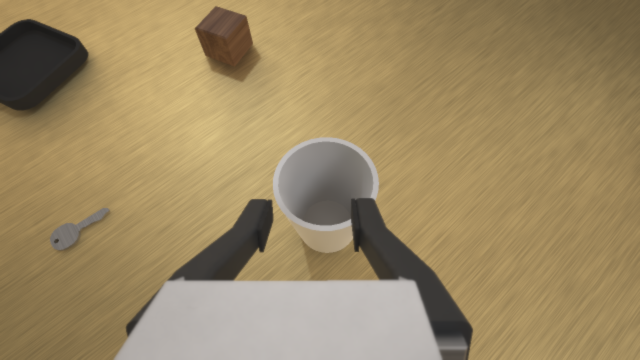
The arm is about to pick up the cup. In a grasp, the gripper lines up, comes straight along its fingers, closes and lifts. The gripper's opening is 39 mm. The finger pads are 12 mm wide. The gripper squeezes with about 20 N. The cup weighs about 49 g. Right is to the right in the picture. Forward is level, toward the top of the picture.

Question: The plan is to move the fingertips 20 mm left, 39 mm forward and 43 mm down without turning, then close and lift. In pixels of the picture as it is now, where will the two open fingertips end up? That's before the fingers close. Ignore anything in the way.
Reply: (256, 182) and (315, 181)

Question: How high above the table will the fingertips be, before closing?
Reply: 76 mm

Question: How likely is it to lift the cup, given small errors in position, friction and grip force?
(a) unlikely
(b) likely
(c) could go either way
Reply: b
